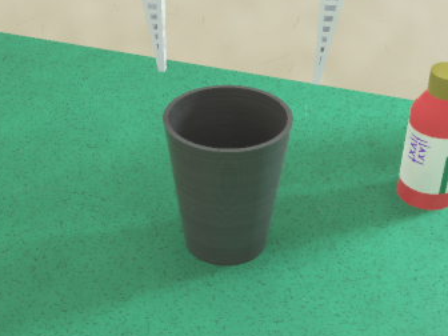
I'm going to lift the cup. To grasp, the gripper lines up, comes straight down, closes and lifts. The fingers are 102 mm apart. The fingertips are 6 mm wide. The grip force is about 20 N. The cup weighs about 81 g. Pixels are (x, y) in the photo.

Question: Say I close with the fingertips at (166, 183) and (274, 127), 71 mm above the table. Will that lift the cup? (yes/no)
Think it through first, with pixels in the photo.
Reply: Way in: clear.
The fingers overlap it by 32 mm from their tips.
Width at the pads: 83 mm
Once gripped, the pads press on it head-on.
Weight: about 81 g
Center of mass: (226, 184), 5 mm horizontally from the middle of where it's gripped
The pads can hold that.
Answer: yes
